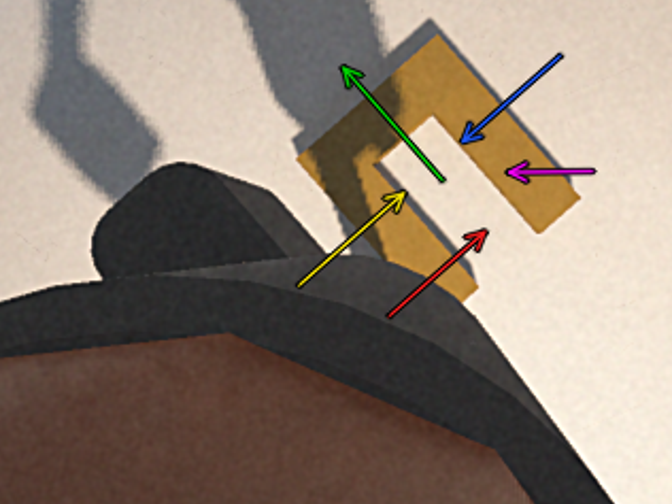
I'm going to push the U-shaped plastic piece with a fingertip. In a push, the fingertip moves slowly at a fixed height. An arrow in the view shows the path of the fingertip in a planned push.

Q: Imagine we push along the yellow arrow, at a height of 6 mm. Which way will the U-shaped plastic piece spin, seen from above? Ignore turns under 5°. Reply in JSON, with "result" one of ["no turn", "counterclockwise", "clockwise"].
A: {"result": "no turn"}
